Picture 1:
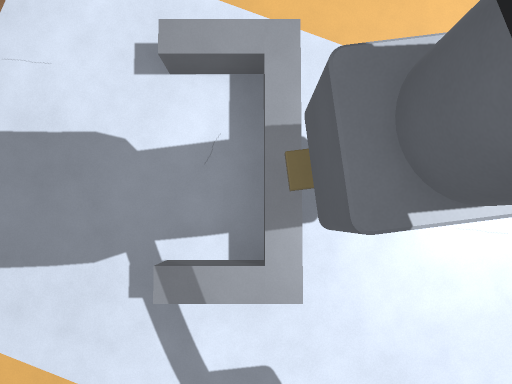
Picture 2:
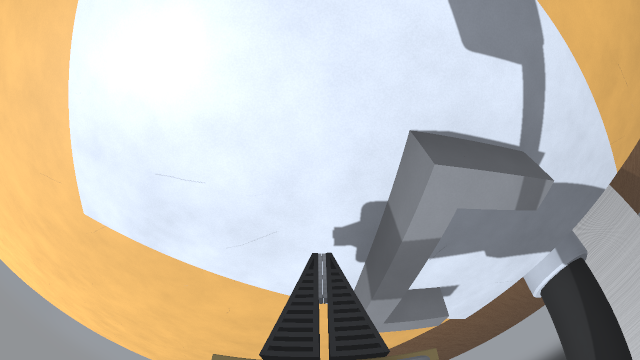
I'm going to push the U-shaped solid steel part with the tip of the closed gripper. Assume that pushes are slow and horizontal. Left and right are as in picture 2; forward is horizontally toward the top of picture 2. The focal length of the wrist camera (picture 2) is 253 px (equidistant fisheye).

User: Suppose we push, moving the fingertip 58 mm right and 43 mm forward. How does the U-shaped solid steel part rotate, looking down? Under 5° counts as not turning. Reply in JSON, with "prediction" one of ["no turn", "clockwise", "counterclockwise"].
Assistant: {"prediction": "clockwise"}

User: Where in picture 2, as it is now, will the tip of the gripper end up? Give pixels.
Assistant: [444, 193]

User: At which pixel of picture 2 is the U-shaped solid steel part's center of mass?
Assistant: [416, 263]

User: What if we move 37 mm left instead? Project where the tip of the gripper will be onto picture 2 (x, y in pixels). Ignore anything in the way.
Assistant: [256, 256]

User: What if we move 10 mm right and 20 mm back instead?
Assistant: [339, 276]
